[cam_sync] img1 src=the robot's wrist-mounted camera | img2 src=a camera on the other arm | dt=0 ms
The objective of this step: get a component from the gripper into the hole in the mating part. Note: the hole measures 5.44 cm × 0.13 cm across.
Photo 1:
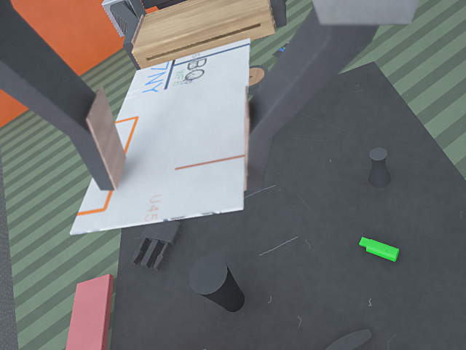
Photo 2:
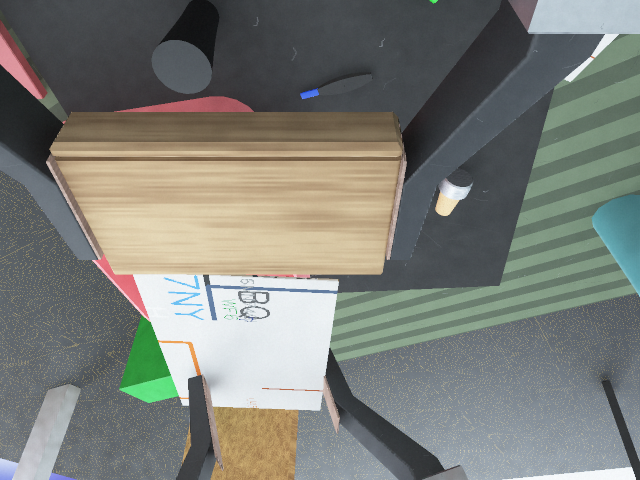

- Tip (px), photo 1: (190, 55)
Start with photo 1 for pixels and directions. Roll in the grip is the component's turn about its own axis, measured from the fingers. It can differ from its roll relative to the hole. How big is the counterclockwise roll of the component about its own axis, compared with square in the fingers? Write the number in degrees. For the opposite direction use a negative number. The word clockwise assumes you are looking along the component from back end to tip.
18
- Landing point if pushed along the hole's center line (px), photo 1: (192, 46)
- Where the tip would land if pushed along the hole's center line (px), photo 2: (232, 255)
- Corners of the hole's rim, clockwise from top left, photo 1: (148, 58), (257, 24), (258, 27), (149, 60)
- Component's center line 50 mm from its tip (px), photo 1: (171, 134)
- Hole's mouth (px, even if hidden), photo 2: (250, 256)
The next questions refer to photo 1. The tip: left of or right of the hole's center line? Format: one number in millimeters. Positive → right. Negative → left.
-4
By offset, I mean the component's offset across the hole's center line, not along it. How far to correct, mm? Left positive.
-4 mm
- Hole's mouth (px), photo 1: (201, 43)
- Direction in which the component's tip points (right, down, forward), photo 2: [0.05, -0.66, -0.75]
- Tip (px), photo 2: (236, 275)
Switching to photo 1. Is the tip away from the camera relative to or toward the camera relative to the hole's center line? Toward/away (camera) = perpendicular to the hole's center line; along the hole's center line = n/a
Away
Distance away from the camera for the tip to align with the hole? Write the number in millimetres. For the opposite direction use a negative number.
-2
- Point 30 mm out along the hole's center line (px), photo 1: (196, 81)
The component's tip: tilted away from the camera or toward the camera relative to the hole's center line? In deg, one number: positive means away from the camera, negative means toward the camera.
-1
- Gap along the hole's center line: 8 mm
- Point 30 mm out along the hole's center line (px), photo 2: (261, 320)
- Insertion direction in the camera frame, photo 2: [0.00, -0.66, -0.75]
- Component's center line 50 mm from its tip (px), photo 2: (246, 364)
